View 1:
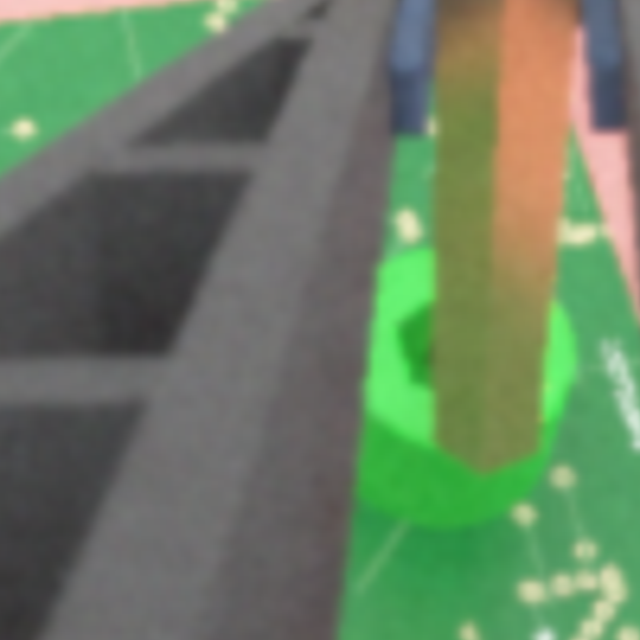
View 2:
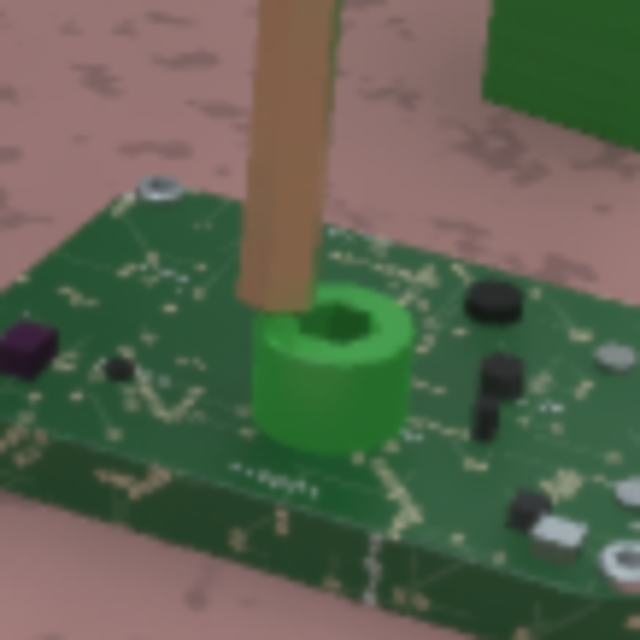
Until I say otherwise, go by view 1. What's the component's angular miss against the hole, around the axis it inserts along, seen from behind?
20 degrees clockwise
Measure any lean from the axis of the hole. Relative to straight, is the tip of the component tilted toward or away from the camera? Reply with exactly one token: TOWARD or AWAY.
AWAY
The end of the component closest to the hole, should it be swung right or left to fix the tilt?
It should be swung left.
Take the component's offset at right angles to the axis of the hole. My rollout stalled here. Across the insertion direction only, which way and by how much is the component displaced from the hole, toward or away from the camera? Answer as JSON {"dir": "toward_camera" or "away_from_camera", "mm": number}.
{"dir": "toward_camera", "mm": 6.3}
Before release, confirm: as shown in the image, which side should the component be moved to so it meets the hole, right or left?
Left
